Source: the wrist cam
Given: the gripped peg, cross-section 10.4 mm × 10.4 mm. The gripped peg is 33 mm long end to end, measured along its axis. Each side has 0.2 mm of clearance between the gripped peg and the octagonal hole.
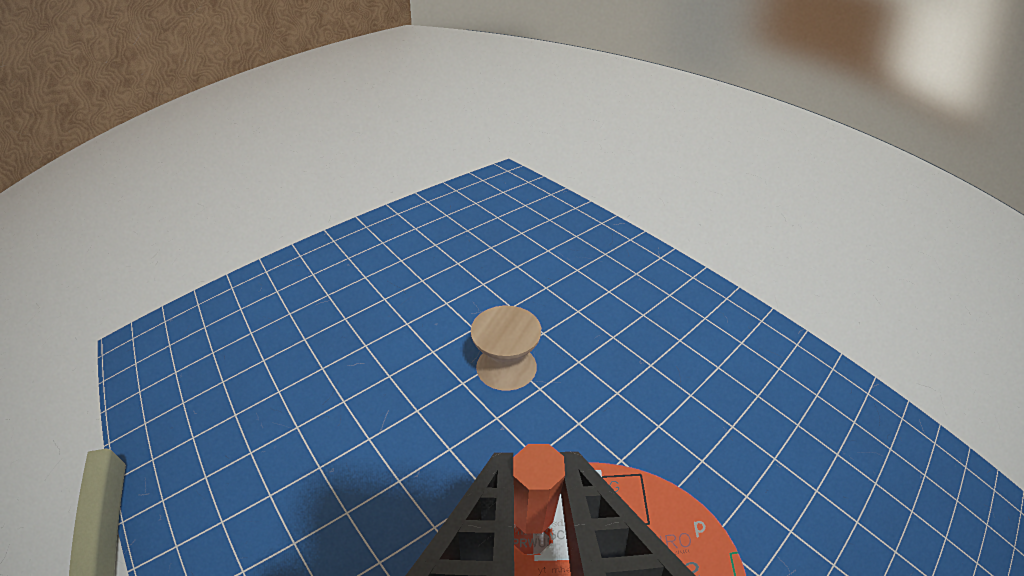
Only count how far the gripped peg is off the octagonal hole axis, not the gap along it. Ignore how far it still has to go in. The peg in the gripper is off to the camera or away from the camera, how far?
Away from the camera, 2 mm.

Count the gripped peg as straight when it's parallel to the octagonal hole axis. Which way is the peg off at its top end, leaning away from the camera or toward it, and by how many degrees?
Toward the camera, 4°

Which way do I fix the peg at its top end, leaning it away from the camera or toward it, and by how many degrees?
Away from the camera, 4°

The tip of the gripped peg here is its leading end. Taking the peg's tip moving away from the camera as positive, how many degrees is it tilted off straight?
4°
